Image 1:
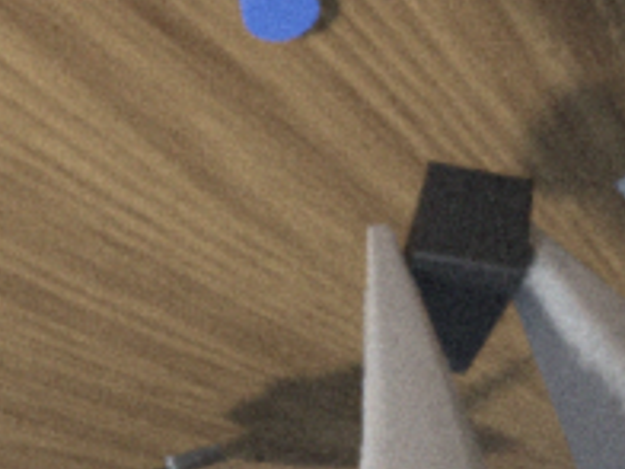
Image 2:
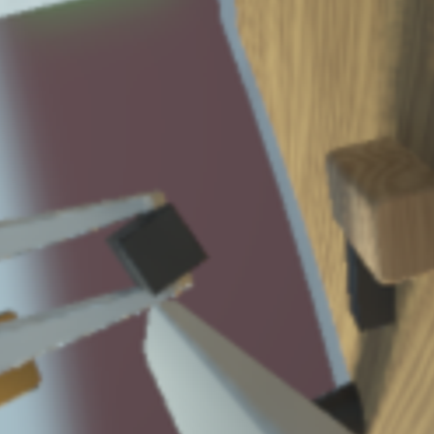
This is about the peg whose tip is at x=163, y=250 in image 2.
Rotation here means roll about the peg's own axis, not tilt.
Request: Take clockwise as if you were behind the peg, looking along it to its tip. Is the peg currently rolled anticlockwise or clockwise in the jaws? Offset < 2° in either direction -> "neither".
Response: Clockwise
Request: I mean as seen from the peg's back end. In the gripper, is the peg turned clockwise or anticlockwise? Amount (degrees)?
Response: Clockwise, 15.5°
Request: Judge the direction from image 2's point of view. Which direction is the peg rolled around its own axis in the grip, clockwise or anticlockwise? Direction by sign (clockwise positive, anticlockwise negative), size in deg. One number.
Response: -15.5
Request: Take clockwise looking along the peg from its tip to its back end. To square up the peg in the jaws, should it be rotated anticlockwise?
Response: No
